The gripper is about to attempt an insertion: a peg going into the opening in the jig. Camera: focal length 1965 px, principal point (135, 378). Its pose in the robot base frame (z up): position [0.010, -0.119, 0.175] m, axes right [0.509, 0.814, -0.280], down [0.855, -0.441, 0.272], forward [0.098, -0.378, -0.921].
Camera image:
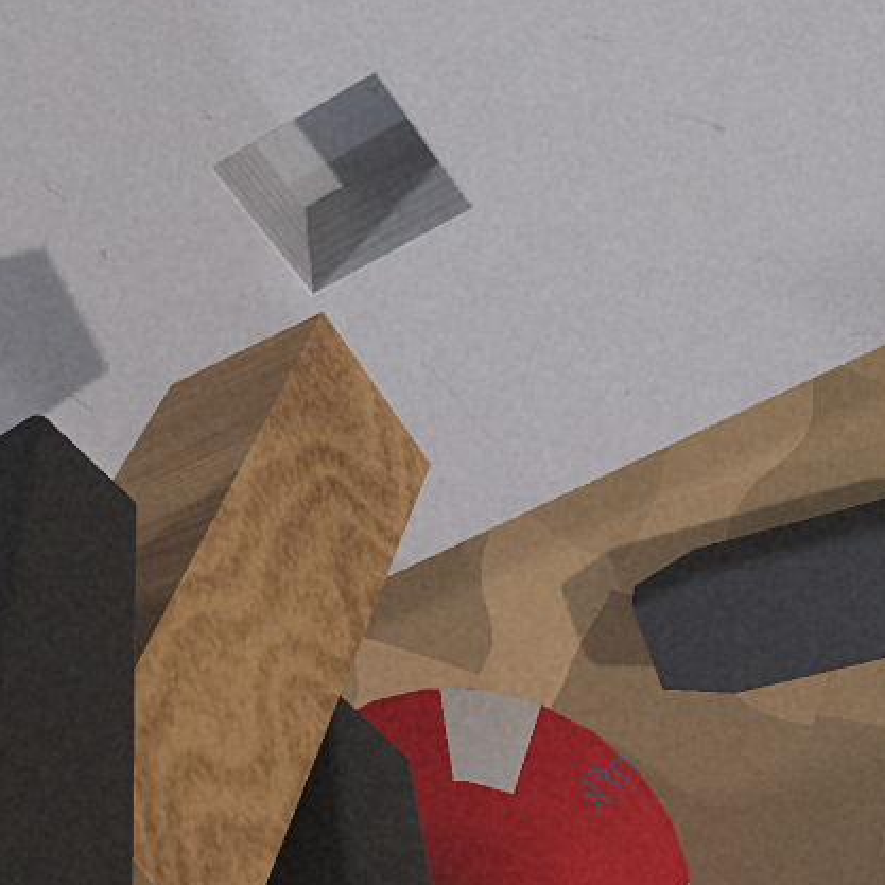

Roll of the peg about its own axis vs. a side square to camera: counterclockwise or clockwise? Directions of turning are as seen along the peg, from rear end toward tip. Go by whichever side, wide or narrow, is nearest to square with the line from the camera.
Clockwise

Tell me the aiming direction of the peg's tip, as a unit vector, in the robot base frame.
[-0.20, 0.21, -0.96]

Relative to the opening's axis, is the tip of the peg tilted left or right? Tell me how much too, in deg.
17 degrees right

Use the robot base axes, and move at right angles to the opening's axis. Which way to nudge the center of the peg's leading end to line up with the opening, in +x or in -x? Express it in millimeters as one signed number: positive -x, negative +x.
-0.5

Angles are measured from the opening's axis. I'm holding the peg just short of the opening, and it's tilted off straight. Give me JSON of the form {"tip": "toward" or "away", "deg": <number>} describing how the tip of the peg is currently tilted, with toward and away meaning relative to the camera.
{"tip": "away", "deg": 7}

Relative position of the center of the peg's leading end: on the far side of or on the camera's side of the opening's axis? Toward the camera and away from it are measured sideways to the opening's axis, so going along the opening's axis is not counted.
Far side

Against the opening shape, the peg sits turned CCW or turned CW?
CCW

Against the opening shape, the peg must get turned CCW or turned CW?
CW

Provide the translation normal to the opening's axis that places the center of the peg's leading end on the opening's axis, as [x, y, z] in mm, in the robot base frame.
[0.5, 4.7, -0.3]

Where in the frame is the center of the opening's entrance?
(342, 189)

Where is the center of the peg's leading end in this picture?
(299, 423)

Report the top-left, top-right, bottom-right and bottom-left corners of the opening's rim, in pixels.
(212, 169), (374, 74), (472, 209), (313, 295)

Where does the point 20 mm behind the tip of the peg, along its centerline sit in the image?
(206, 608)

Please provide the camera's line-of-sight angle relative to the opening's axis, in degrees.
33

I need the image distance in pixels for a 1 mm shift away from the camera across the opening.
11.2

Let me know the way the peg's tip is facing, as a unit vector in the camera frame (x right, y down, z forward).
[0.34, -0.52, 0.79]

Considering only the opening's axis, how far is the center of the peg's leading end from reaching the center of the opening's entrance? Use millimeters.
24.8 mm

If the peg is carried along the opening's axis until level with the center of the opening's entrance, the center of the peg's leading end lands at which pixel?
(286, 214)

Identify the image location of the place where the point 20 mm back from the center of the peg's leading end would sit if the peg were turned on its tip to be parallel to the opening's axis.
(313, 644)
